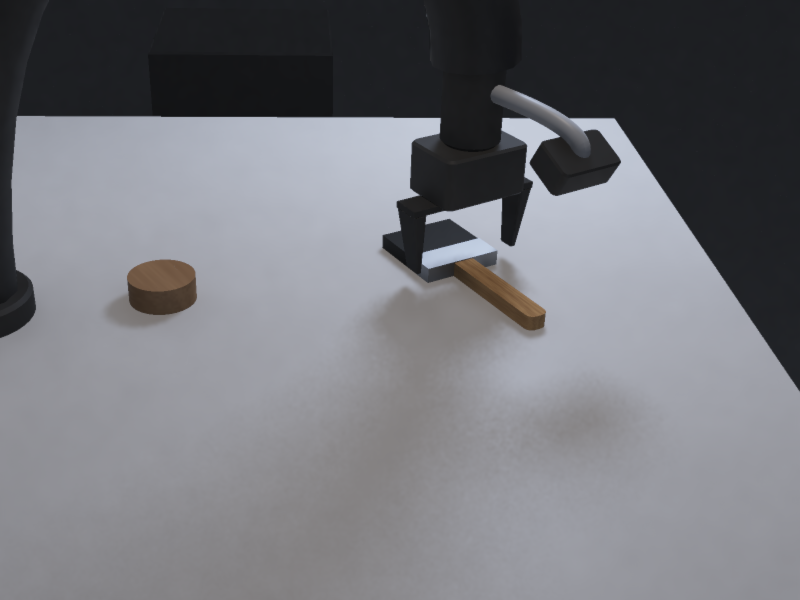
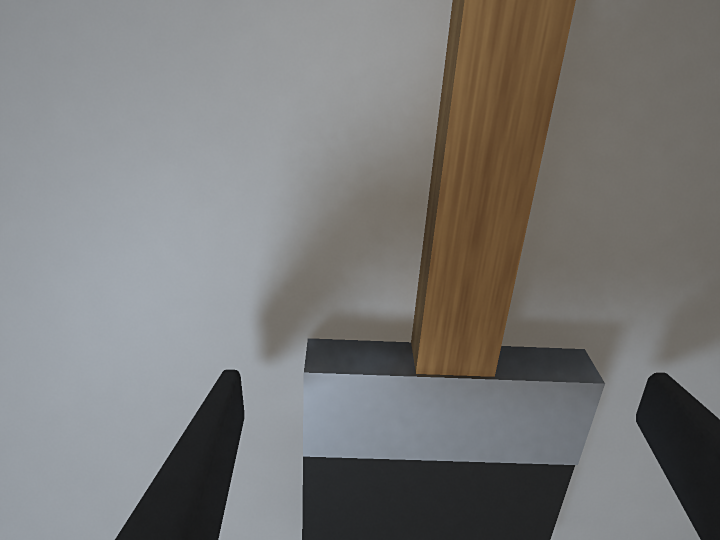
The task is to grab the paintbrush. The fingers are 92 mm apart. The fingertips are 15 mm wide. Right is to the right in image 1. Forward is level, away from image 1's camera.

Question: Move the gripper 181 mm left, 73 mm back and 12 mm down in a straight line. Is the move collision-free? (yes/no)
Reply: no
